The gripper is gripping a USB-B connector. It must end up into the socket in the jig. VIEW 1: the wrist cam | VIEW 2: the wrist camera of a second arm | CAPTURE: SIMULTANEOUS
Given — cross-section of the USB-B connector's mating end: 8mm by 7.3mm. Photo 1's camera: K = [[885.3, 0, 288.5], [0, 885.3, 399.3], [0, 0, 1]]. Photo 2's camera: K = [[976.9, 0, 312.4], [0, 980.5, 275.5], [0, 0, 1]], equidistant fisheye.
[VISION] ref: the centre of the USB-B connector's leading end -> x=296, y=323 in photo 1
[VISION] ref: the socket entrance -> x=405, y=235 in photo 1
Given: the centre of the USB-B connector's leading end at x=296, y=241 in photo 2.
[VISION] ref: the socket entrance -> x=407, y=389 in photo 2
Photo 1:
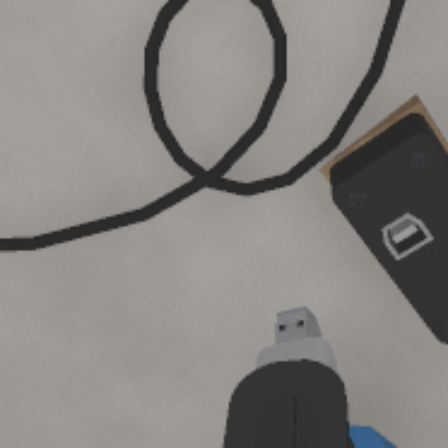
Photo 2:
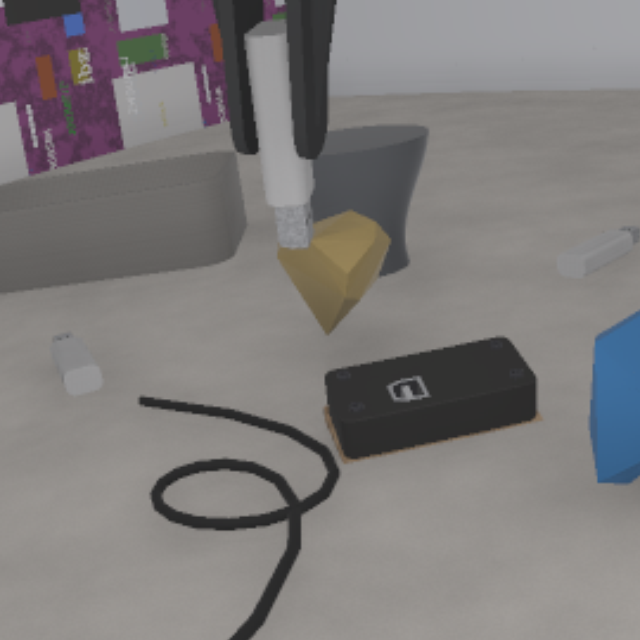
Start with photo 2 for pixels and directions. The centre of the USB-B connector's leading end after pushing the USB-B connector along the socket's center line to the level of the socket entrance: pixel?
x=322, y=440

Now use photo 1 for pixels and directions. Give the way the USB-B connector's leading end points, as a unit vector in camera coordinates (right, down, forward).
[0.01, -0.65, 0.76]

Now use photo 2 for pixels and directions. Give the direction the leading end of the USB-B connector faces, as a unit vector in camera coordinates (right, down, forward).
[0.10, 0.88, 0.47]

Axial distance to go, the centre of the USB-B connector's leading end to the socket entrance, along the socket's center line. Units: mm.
59.5 mm

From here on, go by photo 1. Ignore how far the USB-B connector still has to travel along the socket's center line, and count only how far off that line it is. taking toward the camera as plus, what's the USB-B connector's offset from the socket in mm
+18.5 mm

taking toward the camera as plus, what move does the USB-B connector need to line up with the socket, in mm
-18.5 mm

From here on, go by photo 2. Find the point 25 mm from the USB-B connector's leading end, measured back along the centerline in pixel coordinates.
x=284, y=144

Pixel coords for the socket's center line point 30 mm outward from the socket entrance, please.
x=400, y=298

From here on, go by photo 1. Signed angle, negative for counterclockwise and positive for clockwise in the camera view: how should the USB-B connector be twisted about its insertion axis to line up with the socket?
-20°

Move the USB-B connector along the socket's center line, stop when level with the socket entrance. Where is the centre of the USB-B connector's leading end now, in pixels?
x=291, y=186

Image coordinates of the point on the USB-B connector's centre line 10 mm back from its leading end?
x=296, y=354

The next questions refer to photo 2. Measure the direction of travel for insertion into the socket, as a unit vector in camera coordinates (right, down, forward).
[0.11, 0.89, 0.45]

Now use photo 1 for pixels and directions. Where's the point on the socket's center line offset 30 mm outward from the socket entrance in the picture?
x=420, y=299
